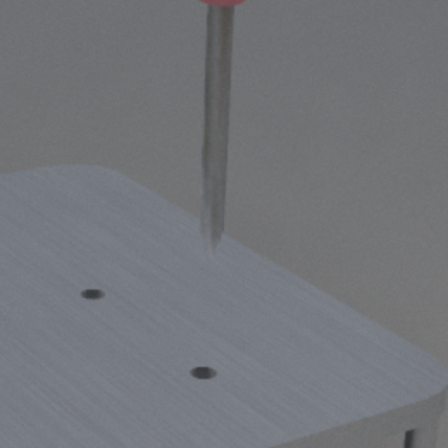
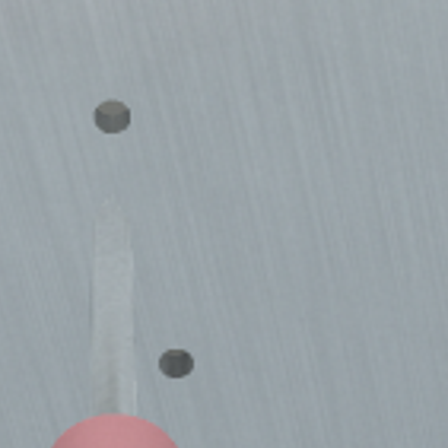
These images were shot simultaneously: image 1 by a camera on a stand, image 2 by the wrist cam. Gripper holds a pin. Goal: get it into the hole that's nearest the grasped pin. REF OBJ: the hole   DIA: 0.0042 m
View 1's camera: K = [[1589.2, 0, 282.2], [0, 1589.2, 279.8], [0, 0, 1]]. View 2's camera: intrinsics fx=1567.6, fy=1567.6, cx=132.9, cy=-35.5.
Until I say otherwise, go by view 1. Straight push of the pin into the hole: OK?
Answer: Yes. It's lined up and straight, so guide it straight in.

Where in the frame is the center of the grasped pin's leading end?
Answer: (209, 263)

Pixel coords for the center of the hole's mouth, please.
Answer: (203, 373)

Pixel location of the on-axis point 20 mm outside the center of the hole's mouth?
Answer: (209, 251)

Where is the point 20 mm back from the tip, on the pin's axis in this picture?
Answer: (215, 134)

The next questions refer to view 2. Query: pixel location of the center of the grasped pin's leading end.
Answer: (110, 198)

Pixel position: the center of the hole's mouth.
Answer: (112, 117)

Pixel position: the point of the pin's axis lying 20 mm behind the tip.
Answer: (112, 310)

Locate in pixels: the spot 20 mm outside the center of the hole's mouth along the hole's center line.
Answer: (112, 208)

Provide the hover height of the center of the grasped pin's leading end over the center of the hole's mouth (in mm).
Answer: 18.1

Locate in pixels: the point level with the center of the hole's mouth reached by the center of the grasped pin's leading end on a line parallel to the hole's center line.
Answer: (110, 116)

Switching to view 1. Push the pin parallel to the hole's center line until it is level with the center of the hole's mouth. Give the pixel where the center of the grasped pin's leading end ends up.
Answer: (204, 373)
